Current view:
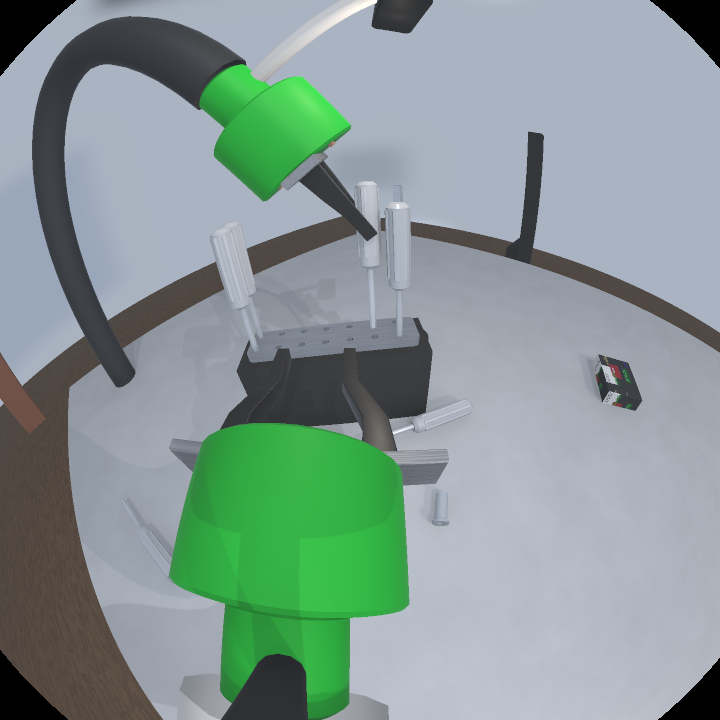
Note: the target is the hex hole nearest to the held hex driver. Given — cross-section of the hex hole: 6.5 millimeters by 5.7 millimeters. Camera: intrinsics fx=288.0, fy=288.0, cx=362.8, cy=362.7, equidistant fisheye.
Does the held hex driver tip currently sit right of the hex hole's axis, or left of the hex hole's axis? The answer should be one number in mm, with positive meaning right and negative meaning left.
-1.0
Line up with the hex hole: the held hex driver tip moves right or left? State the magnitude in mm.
right, 1.0 mm
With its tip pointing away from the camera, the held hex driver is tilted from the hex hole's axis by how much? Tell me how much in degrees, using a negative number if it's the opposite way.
-9.1
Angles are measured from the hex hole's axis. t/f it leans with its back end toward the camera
false
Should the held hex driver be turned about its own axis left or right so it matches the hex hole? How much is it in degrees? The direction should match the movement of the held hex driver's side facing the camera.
Hard to tell from this view: somewhere between 44.0° left and 20.0° right. A closer look or another angle would help.
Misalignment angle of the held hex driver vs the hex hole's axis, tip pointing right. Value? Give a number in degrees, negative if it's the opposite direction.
-0.9
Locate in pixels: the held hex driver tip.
(373, 327)
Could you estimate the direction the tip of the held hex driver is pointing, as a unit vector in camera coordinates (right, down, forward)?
[0.05, 0.86, 0.51]
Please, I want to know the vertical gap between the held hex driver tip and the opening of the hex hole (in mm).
10.1 mm
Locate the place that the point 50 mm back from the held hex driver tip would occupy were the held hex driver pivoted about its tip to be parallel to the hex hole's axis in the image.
(369, 273)
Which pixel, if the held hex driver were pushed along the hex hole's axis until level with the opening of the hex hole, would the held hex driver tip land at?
(373, 337)
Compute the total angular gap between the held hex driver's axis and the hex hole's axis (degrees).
9.1°
